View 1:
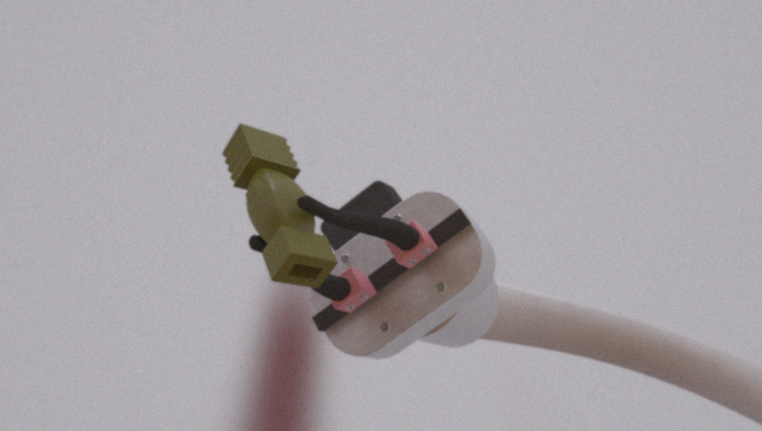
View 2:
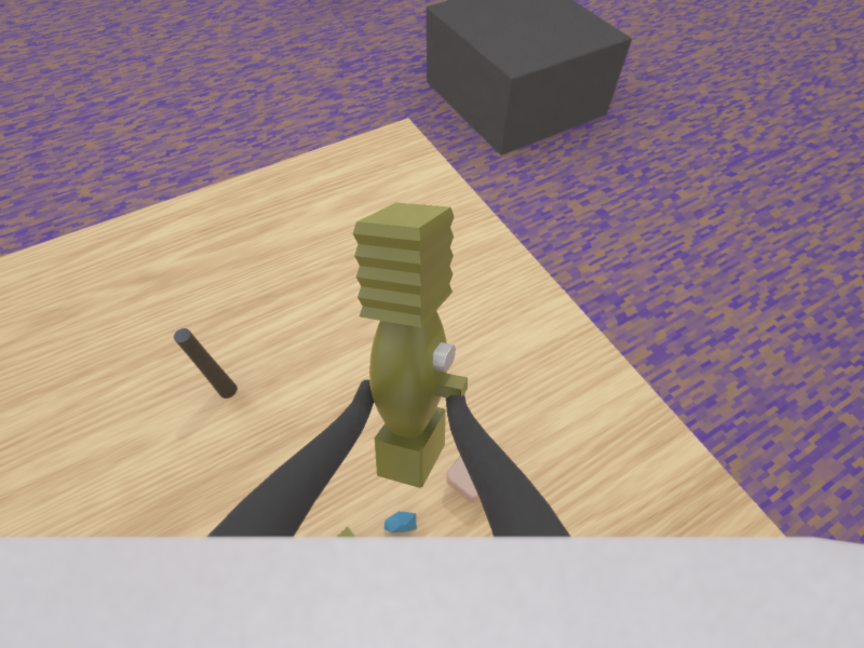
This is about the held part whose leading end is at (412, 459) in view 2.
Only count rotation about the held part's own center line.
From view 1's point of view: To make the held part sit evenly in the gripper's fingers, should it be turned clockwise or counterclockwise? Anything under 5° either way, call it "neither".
Clockwise
